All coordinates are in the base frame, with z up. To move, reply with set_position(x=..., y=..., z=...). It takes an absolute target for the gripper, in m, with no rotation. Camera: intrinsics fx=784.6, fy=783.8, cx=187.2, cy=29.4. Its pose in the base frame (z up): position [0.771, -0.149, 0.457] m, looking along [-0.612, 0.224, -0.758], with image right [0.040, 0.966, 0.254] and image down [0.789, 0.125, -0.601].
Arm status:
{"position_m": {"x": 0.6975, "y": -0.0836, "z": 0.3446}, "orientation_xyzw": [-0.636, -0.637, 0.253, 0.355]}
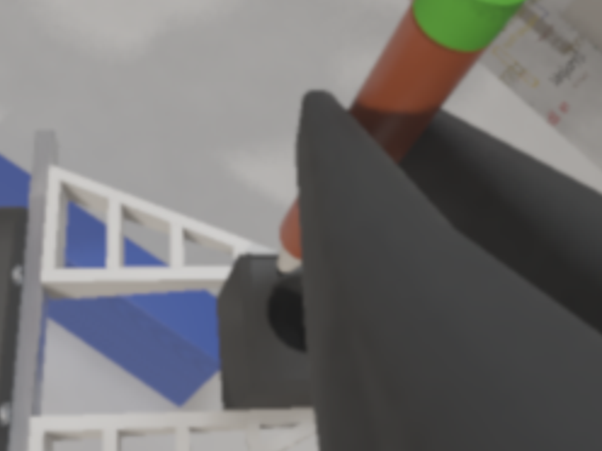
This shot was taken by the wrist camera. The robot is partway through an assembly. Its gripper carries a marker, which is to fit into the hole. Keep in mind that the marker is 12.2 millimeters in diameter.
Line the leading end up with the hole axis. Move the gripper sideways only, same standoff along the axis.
set_position(x=0.7069, y=-0.0780, z=0.3450)

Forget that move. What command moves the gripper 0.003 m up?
set_position(x=0.6975, y=-0.0836, z=0.3476)
